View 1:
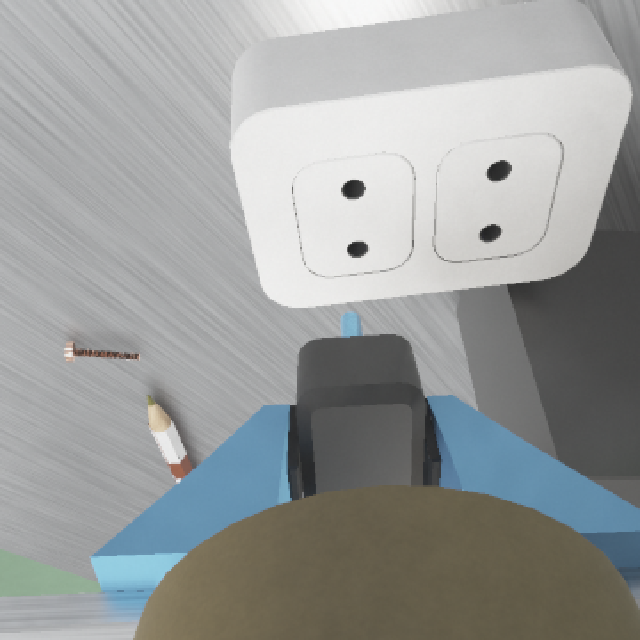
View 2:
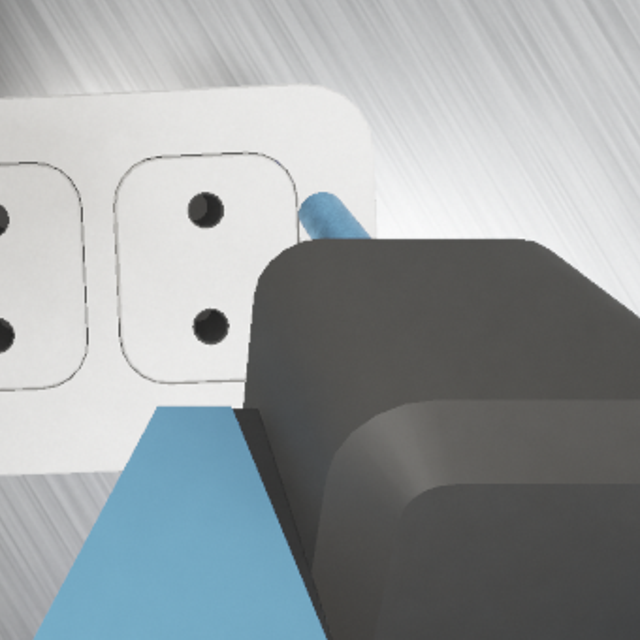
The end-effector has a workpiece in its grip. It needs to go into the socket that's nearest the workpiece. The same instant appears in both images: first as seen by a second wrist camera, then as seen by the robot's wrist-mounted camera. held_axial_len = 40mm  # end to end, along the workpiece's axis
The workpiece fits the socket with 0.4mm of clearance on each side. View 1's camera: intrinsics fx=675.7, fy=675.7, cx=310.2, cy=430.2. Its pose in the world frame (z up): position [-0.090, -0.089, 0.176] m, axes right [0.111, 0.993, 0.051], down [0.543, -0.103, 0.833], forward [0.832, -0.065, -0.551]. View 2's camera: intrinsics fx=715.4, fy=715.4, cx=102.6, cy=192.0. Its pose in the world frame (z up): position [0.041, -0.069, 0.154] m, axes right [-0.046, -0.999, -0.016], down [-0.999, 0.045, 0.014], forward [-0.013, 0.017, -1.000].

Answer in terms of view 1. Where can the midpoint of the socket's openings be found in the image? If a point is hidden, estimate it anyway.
(355, 220)
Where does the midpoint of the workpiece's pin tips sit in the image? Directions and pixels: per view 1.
(351, 358)
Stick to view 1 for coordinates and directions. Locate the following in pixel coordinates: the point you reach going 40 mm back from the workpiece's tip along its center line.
(363, 471)
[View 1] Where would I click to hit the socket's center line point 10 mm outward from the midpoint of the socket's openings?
(359, 247)
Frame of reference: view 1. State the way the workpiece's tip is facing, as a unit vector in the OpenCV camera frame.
[0.00, -0.58, 0.81]
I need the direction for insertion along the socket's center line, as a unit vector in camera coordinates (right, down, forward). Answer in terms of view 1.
[-0.05, -0.83, 0.55]
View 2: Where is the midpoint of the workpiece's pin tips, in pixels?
(308, 295)
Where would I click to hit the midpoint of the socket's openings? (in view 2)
(208, 268)
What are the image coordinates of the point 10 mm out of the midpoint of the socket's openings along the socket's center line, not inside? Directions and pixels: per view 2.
(217, 276)
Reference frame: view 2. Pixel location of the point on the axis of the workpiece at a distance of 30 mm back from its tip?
(437, 532)
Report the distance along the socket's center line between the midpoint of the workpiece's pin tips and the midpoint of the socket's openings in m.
0.043 m
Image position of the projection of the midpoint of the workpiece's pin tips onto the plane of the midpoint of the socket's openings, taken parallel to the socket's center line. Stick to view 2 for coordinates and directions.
(237, 253)
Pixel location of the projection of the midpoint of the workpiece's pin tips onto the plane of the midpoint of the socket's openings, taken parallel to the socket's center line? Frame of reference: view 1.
(337, 230)
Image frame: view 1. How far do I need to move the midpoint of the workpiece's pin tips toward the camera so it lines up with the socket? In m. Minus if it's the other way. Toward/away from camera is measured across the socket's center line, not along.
0.002
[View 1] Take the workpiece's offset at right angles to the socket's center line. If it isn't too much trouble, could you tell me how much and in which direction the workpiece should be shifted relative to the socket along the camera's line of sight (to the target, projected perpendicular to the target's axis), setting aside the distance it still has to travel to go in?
2 mm toward the camera
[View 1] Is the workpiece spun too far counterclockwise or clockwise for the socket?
Clockwise
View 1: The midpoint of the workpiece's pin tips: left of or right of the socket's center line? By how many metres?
left, 0.005 m
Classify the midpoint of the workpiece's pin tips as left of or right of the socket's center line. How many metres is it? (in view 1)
left, 0.005 m
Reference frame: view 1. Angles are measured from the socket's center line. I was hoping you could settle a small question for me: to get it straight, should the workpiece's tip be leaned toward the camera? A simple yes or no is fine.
Yes
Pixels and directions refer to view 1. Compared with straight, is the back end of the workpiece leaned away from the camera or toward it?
Toward the camera
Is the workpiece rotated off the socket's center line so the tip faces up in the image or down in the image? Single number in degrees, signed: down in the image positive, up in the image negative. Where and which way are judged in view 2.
-21.1
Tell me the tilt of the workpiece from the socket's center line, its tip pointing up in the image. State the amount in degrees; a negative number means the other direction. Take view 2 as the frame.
21.1
